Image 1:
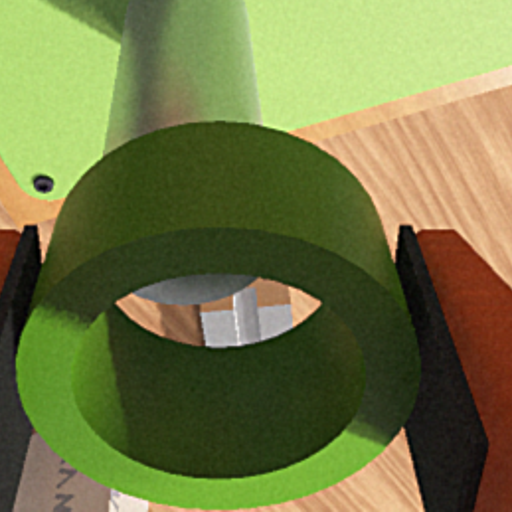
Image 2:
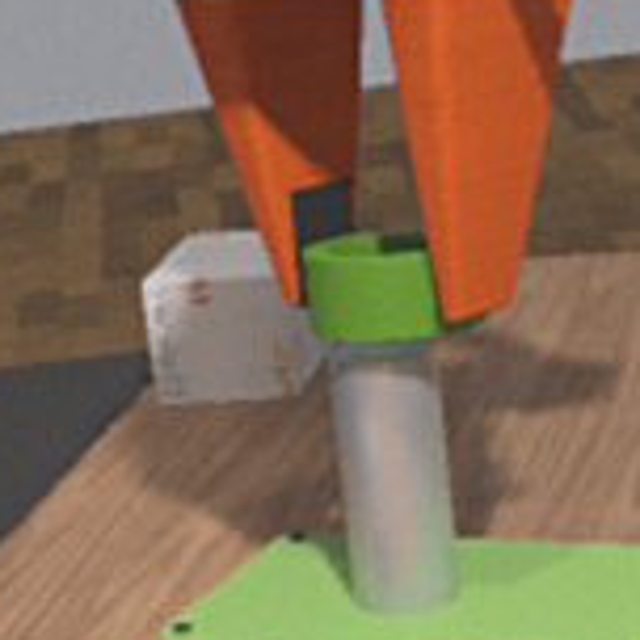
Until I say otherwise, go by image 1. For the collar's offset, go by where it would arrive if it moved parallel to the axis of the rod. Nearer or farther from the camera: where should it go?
farther
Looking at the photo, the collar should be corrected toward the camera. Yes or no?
No
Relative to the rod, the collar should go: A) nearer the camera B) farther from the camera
B
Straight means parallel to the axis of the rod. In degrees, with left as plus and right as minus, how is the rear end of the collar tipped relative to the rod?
+2°
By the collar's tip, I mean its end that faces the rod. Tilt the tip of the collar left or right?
Left
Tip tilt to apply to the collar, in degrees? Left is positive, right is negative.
+2°
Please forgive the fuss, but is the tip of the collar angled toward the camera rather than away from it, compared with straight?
No
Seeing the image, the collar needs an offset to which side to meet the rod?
The left
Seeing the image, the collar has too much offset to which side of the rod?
The right
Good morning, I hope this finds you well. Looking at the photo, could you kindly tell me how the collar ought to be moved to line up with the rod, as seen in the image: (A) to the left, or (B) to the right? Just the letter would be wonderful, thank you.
A
